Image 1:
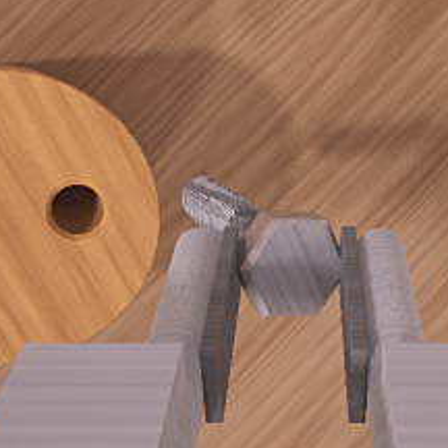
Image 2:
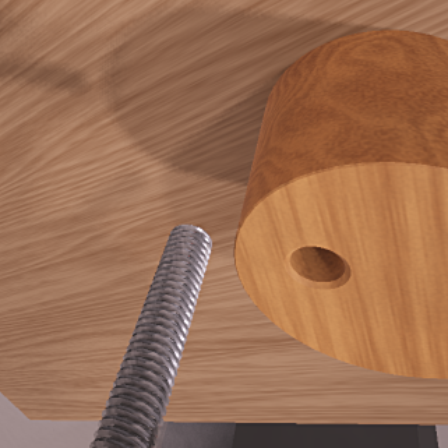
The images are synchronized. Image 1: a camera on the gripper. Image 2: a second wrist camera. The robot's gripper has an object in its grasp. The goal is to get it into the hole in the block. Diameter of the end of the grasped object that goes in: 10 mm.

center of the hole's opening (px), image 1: [78, 210]
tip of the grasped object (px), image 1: [202, 197]
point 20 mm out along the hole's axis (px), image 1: [88, 231]
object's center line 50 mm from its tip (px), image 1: [279, 256]
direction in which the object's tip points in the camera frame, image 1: [-0.38, -0.26, 0.89]
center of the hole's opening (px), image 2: [316, 268]
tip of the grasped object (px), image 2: [191, 238]
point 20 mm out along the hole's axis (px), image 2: [311, 354]
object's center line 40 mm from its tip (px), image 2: [134, 412]
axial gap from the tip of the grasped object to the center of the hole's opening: 0.11 cm
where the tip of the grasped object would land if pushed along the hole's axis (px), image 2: [192, 235]
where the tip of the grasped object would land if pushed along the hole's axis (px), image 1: [201, 196]
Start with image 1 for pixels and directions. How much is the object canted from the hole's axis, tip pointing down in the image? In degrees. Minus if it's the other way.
-0.9
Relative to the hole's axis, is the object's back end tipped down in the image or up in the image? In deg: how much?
down, 0.9°
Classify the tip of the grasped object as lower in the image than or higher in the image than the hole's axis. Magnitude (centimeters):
higher, 0.11 cm
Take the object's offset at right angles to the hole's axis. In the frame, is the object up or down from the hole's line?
It's up from the line in the frame.
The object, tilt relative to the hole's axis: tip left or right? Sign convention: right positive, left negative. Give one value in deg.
-0.1
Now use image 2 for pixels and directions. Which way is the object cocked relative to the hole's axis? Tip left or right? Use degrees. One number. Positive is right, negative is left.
0.0
